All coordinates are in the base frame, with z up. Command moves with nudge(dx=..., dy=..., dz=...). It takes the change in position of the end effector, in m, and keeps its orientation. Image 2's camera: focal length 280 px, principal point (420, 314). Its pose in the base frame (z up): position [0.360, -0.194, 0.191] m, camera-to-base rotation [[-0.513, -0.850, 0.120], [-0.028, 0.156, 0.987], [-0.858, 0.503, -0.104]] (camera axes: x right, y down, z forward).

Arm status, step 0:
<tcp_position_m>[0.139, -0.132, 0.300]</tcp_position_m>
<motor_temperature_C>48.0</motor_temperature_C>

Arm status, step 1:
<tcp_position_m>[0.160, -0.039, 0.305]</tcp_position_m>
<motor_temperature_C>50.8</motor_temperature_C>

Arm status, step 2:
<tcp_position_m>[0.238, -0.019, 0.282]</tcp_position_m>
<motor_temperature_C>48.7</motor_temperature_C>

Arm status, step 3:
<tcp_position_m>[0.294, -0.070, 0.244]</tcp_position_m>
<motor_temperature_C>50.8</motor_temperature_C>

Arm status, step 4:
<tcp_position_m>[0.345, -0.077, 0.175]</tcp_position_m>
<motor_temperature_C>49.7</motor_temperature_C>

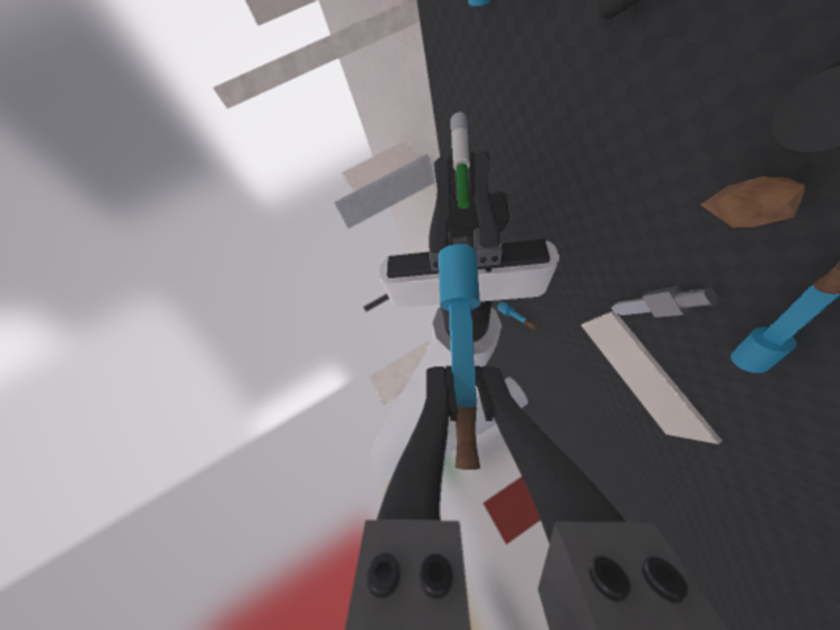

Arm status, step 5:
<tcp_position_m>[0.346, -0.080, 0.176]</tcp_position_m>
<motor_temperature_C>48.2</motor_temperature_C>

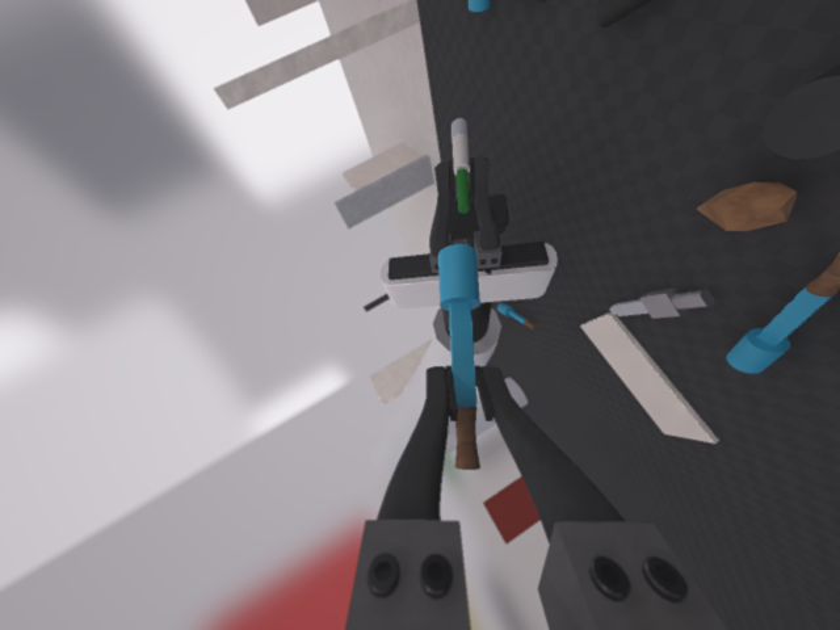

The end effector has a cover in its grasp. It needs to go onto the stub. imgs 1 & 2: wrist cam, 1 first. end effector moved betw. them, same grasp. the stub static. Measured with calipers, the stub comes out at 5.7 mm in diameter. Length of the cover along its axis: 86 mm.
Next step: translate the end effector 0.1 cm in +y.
nudge(dx=0.000, dy=0.001, dz=0.000)
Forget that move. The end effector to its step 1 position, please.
nudge(dx=-0.186, dy=0.041, dz=0.129)
